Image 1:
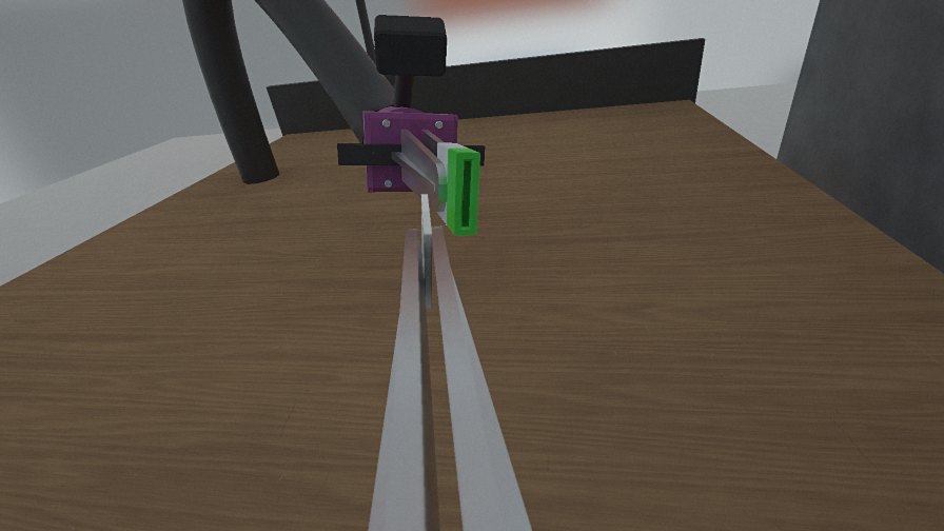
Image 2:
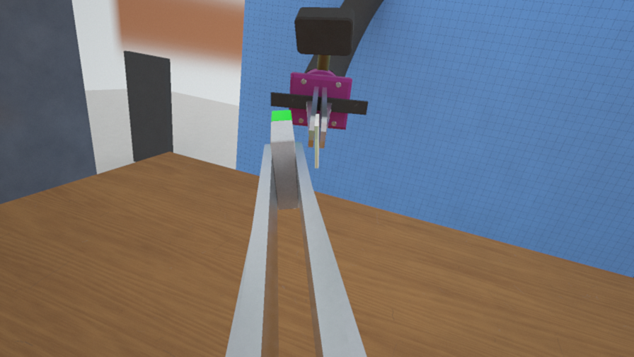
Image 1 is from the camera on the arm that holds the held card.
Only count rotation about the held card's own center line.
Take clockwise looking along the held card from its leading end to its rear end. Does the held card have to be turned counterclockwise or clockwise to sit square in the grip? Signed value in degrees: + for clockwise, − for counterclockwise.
5
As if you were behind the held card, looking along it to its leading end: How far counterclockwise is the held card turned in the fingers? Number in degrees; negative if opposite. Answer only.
-5
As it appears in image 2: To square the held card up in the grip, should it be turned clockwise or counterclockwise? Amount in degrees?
5° clockwise
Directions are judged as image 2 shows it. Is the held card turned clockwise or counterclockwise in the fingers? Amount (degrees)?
5° counterclockwise
